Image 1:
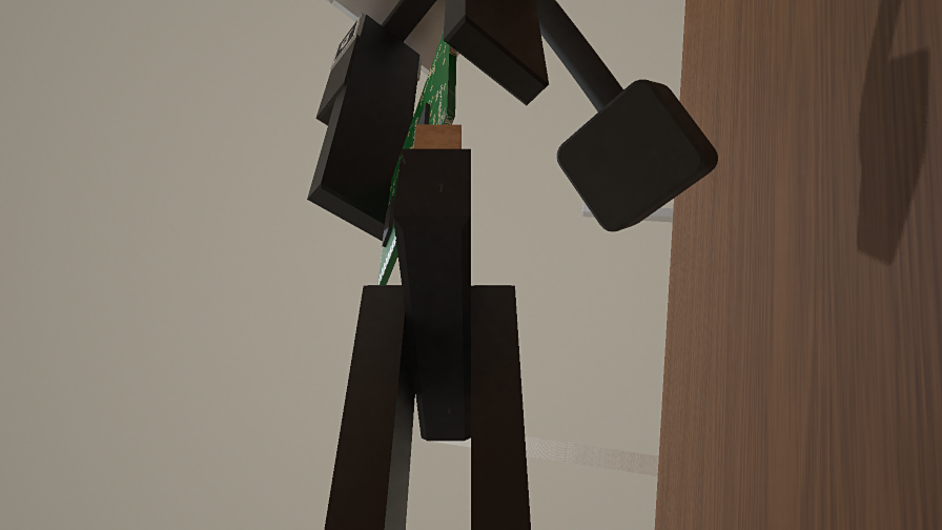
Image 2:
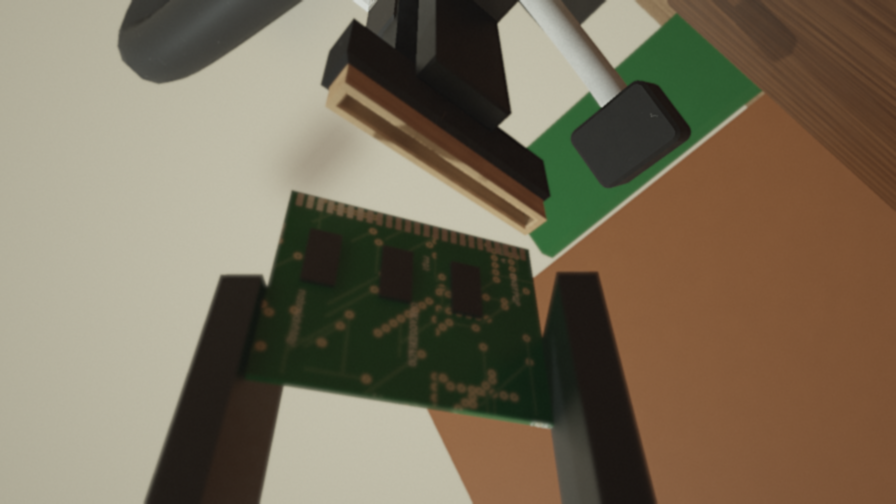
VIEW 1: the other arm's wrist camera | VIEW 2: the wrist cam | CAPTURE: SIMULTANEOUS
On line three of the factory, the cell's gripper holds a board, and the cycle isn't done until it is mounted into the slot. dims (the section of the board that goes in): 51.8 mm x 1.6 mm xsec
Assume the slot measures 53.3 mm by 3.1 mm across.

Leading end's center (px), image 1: (410,216)
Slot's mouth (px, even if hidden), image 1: (444,252)
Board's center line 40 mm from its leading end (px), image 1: (420,108)
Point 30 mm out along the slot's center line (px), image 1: (448,156)
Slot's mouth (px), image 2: (446,168)
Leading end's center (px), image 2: (415,223)
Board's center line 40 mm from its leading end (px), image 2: (410,395)
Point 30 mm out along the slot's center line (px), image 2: (448,272)
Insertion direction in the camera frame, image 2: [-0.01, -0.73, 0.68]
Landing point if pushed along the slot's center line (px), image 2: (417,183)
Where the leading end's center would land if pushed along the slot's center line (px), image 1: (406,260)
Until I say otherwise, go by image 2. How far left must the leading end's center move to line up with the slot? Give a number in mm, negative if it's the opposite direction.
-6
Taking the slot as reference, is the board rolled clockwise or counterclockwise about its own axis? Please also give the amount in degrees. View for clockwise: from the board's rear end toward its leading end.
Counterclockwise, 20°
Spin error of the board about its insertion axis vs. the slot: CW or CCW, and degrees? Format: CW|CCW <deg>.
CCW 20
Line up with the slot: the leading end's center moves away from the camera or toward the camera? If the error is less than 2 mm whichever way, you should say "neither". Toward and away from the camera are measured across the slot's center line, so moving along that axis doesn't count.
Toward
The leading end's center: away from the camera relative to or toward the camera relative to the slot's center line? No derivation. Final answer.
Away
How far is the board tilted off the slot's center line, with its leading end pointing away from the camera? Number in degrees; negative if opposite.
0
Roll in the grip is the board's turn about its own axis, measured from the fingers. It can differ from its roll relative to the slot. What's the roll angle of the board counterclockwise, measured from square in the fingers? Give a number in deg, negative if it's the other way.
-20
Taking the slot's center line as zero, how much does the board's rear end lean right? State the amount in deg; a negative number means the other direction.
0
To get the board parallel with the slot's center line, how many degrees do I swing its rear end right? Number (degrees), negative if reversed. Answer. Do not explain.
0
